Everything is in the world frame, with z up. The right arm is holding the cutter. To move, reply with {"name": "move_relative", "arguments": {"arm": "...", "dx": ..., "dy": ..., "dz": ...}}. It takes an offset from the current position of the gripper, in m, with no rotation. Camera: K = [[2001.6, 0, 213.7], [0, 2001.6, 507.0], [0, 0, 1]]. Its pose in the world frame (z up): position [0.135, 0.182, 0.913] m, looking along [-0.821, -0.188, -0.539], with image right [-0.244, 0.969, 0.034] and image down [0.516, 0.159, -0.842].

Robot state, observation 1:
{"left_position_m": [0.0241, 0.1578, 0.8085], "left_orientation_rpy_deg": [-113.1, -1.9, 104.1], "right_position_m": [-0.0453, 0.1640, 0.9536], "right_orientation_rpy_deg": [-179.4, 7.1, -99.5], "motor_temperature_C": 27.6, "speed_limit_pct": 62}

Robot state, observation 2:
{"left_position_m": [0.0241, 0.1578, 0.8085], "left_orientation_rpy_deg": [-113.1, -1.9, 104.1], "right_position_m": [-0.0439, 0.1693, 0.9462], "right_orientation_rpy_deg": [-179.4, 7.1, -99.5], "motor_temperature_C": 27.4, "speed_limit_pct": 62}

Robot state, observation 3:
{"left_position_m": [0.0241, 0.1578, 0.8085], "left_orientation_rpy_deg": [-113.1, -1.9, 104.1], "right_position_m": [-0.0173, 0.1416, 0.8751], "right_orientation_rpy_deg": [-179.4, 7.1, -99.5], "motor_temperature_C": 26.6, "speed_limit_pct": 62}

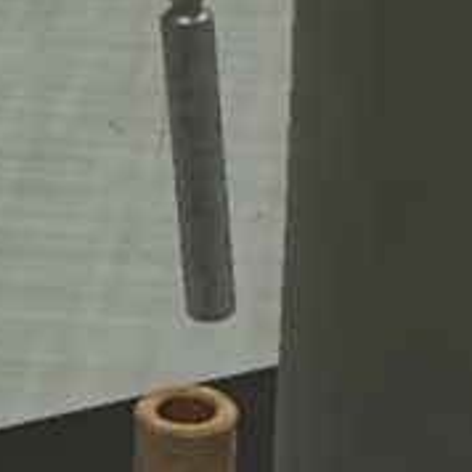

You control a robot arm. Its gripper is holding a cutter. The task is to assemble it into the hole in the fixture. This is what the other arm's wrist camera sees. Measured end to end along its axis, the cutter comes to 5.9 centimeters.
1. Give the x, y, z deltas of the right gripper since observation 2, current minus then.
[0.0266, -0.0277, -0.0711]
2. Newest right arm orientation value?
[-179.4, 7.1, -99.5]
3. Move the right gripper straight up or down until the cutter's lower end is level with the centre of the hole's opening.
{"name": "move_relative", "arguments": {"arm": "right", "dx": 0.0000, "dy": 0.0000, "dz": -0.0099}}
